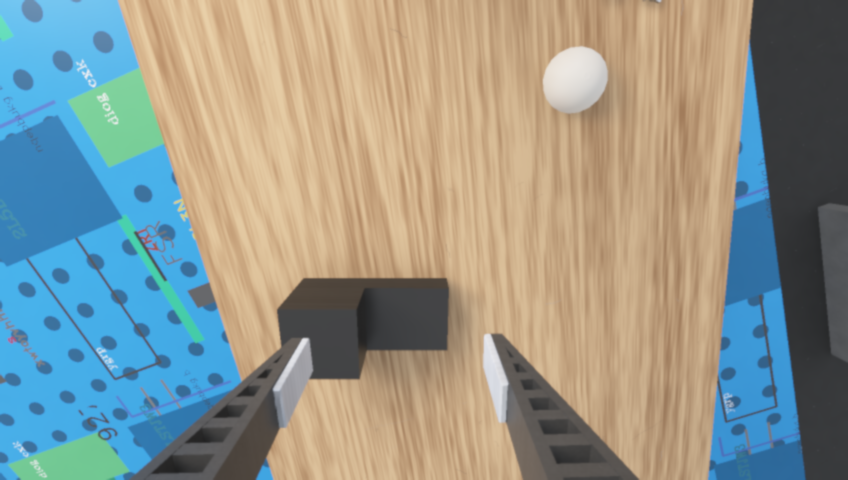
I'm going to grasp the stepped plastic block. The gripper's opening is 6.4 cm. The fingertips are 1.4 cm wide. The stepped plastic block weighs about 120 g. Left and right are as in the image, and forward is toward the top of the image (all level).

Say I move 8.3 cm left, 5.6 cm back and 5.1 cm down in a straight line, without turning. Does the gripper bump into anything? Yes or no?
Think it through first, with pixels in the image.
Path of the gripper's tip: [397, 352] to [254, 390]
Height above the table: 10.7 cm to 5.6 cm
Nothing is in the way.
Answer: No
